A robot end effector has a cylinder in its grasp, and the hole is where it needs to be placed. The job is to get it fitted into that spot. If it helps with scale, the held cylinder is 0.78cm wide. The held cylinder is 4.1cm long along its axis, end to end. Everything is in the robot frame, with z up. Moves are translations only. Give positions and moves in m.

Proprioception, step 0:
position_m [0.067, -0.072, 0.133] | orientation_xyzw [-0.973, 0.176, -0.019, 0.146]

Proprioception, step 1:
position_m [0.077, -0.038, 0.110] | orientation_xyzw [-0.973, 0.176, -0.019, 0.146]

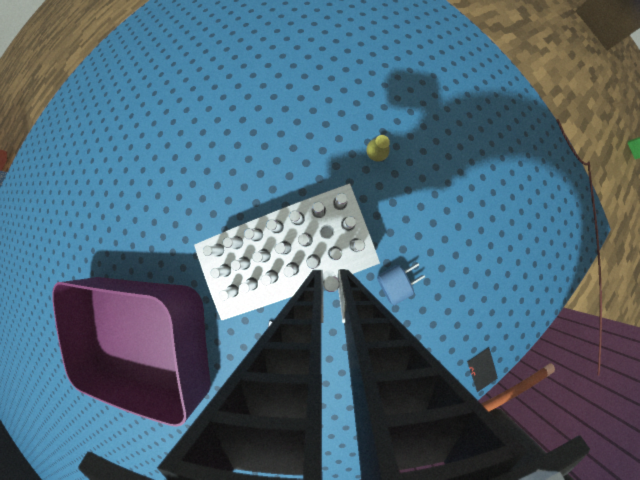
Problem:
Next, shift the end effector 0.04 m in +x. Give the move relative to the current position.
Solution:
[0.040, 0.000, 0.000]
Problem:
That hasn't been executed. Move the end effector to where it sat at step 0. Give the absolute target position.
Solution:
[0.067, -0.072, 0.133]
